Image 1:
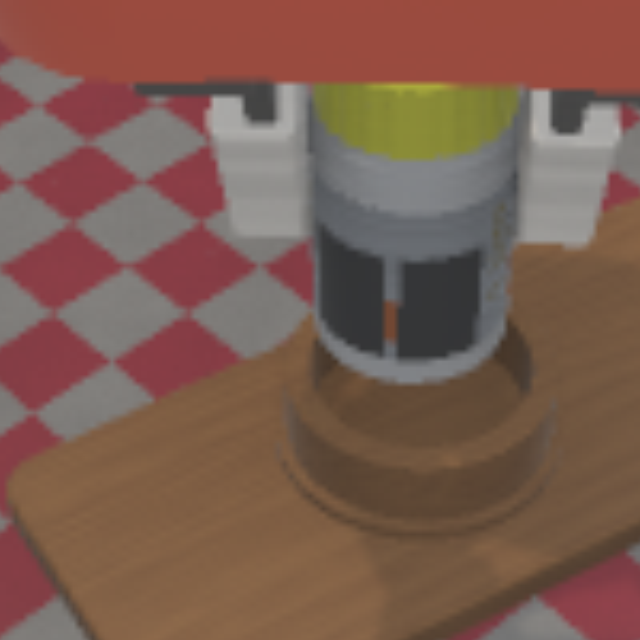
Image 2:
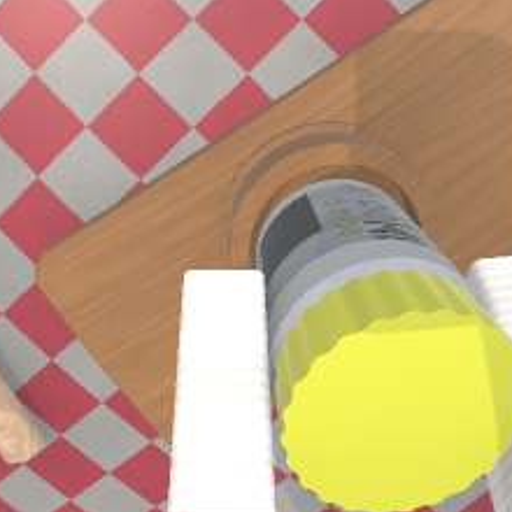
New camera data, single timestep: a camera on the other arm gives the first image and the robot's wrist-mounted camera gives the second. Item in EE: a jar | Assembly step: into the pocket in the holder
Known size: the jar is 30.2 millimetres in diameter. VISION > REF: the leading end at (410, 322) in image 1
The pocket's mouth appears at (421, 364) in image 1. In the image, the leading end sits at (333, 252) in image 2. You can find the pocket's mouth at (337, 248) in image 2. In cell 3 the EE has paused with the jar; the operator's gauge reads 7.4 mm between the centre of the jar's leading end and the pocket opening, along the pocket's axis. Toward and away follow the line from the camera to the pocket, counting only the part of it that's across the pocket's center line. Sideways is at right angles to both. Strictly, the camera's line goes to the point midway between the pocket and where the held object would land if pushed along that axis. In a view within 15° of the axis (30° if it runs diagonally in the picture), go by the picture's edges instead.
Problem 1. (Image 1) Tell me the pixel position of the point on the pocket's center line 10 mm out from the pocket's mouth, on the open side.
(423, 320)
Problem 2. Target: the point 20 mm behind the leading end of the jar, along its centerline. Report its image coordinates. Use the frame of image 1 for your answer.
(412, 230)
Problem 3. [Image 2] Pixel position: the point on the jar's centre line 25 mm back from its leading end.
(357, 305)
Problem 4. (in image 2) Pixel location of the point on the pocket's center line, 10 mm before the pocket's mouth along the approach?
(345, 266)
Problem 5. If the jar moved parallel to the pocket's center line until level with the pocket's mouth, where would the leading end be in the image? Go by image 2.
(328, 239)
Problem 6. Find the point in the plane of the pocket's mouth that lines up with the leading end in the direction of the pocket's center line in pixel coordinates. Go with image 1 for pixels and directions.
(409, 354)
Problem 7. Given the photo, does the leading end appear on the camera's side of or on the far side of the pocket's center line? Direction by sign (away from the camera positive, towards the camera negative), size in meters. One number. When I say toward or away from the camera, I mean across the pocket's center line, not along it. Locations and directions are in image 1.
0.0020
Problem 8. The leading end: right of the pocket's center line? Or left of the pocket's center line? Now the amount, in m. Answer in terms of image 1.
0.0020 m left
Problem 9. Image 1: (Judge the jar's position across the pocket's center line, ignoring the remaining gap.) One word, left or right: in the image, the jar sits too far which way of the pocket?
left
